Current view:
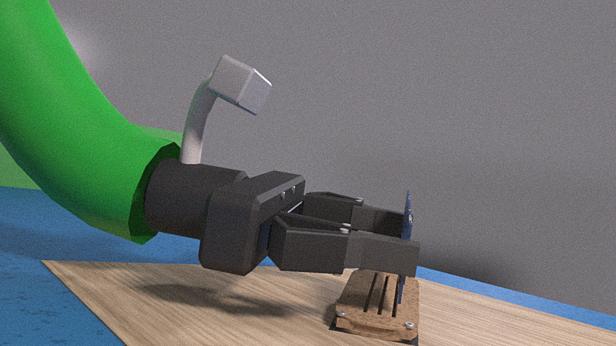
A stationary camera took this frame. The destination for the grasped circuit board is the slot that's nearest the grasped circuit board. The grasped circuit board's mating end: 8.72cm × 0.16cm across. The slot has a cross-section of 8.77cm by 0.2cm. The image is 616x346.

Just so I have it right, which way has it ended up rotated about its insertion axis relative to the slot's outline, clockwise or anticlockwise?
Anticlockwise
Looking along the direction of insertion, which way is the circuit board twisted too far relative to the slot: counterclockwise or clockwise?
counterclockwise
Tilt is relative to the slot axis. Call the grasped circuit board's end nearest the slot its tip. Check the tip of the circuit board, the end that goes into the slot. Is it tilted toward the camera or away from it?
Away from it
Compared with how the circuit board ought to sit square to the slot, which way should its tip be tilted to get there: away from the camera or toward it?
Toward it
